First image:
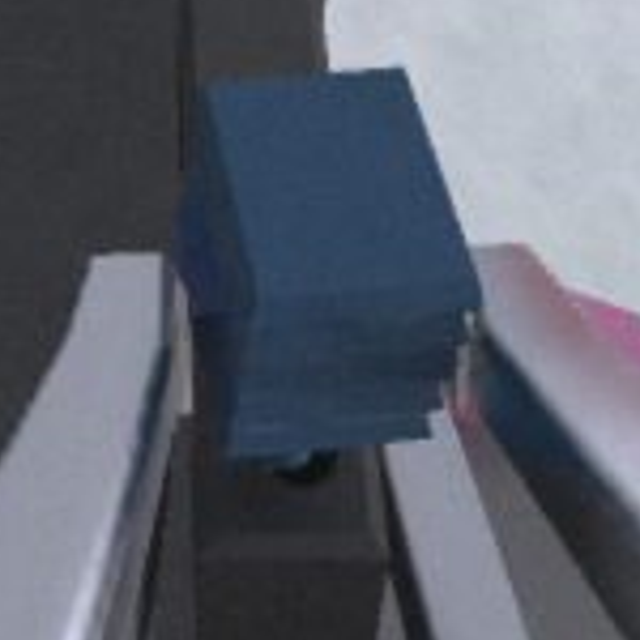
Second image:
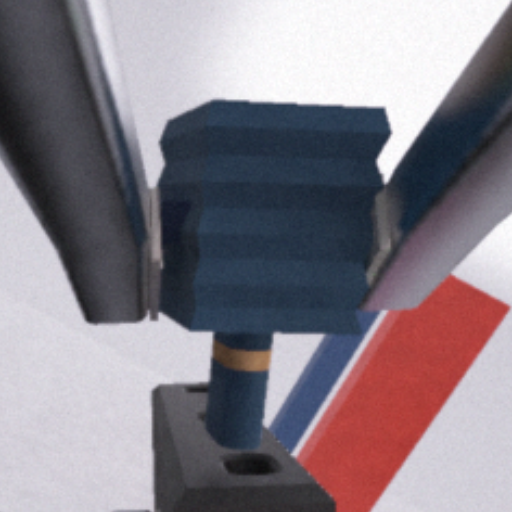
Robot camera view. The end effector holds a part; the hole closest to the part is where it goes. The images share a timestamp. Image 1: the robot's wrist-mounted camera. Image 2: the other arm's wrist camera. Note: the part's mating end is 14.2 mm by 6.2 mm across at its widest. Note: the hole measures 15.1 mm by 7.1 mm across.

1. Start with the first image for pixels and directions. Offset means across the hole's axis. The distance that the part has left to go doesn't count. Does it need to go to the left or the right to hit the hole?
right
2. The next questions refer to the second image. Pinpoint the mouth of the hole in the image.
[249, 463]
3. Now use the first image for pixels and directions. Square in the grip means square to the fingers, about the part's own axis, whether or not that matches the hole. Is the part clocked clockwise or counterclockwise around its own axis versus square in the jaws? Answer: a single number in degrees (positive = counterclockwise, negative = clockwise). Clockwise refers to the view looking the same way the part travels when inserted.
+8.6
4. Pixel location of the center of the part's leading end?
[276, 419]
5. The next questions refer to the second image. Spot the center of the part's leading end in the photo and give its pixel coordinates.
[231, 438]
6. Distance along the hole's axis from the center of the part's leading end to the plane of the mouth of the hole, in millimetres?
4.2 mm
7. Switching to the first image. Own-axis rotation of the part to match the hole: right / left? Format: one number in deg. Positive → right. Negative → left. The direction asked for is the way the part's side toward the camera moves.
-8.8
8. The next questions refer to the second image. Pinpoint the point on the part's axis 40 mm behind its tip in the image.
[261, 143]
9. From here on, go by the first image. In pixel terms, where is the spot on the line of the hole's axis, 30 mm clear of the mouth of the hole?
[312, 261]
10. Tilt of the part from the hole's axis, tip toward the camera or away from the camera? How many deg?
away, 4.0 degrees
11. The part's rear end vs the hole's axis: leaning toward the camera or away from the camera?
toward
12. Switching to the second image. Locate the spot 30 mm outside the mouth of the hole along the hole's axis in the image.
[251, 255]
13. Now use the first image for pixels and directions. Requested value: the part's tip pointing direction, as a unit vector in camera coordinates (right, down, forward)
[0.00, 0.58, 0.82]
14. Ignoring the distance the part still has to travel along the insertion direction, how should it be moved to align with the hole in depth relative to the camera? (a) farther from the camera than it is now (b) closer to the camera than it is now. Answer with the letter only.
a
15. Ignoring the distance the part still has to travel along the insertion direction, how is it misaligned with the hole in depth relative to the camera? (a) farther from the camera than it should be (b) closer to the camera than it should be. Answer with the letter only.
b
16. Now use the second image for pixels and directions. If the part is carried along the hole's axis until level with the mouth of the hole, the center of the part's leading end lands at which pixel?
[231, 466]
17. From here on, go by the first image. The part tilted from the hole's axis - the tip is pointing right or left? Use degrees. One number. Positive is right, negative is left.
-5.6
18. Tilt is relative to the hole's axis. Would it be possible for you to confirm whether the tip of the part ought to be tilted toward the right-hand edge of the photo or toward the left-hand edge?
It ought to be tilted toward the right-hand edge.
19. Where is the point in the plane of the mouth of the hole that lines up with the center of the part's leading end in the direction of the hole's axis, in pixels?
[275, 441]
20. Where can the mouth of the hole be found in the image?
[298, 431]
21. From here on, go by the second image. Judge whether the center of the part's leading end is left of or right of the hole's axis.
left
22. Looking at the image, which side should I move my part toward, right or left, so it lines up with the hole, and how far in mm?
Right, 2.7 mm
